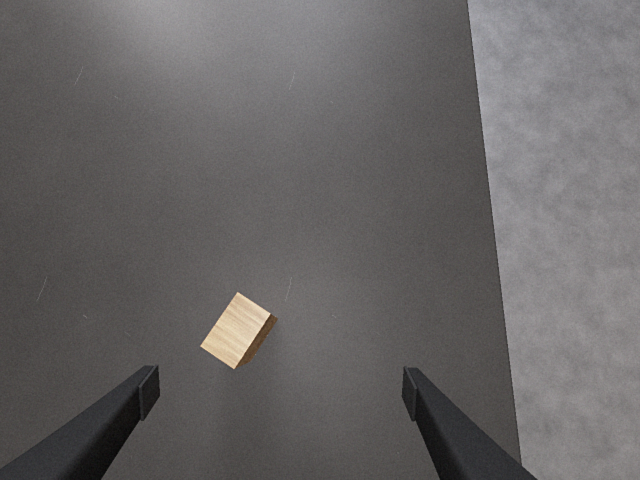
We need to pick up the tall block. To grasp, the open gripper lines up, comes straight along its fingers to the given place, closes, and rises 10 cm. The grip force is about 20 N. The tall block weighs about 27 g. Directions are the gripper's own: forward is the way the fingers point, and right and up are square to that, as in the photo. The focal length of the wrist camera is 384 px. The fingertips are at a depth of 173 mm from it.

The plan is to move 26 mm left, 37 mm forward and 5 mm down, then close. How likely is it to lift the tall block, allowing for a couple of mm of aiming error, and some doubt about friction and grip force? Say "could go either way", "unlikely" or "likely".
likely

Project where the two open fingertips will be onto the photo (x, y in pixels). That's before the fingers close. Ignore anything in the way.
[137, 350] and [339, 352]

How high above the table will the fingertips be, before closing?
55 mm

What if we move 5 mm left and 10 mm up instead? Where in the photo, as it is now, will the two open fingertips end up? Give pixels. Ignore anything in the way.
[145, 359] and [392, 361]

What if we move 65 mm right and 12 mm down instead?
[306, 404] and [540, 405]

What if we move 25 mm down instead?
[162, 430] and [399, 430]

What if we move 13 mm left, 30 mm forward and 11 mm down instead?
[157, 367] and [364, 368]

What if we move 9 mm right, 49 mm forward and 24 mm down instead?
[209, 371] and [394, 373]

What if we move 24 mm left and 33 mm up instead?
[99, 308] and [353, 311]

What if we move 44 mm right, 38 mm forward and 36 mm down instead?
[267, 402] and [458, 403]

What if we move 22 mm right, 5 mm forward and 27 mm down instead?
[212, 426] and [441, 426]
